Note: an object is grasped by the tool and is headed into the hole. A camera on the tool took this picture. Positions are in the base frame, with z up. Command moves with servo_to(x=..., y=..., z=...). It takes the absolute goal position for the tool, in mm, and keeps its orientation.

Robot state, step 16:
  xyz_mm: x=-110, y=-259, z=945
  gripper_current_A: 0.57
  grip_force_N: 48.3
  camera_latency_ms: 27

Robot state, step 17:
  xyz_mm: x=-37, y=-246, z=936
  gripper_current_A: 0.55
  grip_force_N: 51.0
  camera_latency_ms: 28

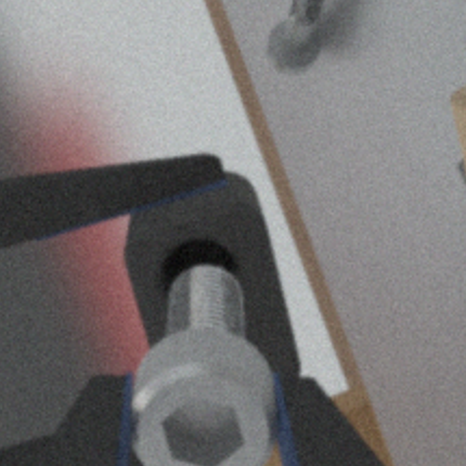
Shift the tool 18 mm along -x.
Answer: servo_to(x=-55, y=-246, z=936)
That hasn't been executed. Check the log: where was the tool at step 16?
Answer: x=-110, y=-259, z=945
